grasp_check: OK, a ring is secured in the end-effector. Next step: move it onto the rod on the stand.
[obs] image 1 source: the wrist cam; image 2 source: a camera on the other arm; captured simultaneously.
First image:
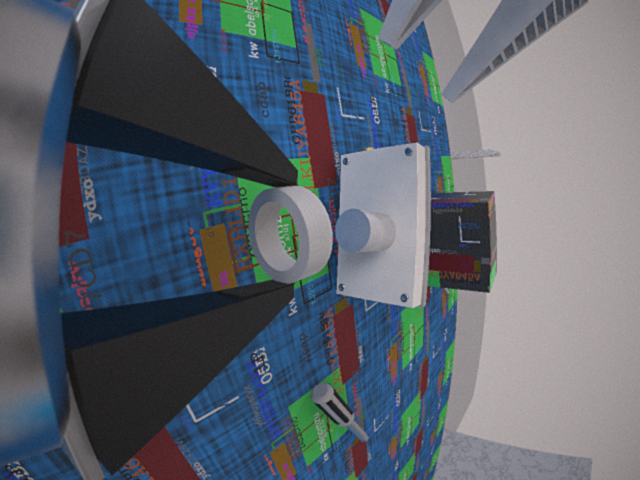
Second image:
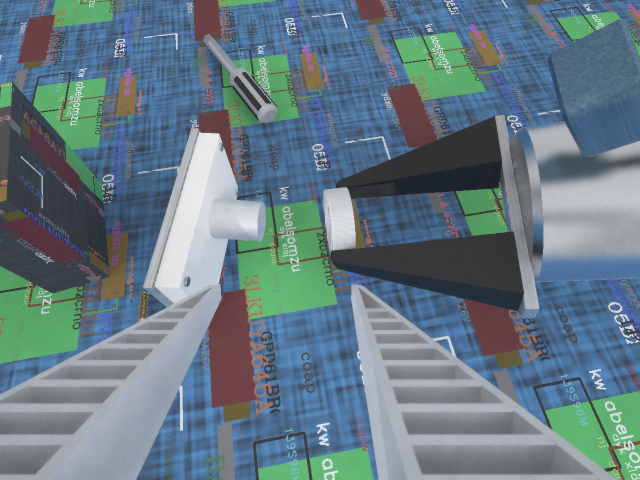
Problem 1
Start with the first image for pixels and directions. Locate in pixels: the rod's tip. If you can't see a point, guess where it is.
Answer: [352, 230]
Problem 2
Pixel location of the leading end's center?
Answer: [298, 231]
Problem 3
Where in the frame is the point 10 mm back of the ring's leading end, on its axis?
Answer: [281, 235]
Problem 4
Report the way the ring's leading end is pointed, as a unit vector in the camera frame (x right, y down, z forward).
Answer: [0.68, -0.20, 0.71]
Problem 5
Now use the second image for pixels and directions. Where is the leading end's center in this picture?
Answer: [327, 222]
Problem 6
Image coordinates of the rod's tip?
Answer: [261, 221]
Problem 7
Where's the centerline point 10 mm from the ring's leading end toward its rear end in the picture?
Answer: [344, 221]
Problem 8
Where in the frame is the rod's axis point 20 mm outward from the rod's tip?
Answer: [294, 223]
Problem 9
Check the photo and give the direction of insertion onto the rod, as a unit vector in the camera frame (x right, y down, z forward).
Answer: [-1.00, -0.07, 0.05]
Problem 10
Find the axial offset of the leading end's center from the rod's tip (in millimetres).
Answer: 40 mm
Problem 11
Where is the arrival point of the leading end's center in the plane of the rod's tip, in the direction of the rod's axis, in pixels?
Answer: [262, 218]
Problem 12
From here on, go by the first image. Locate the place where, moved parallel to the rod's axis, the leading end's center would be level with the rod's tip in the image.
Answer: [352, 233]
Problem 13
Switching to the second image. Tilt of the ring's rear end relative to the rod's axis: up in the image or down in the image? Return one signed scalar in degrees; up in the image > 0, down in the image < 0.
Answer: +10
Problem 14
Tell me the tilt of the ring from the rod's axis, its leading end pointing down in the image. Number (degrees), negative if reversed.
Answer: +10
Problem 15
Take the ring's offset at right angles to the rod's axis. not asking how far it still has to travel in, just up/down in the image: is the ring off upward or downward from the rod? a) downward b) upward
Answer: b
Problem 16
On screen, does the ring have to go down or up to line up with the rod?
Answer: Down
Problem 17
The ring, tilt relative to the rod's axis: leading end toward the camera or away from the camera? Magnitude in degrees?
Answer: toward, 6 degrees
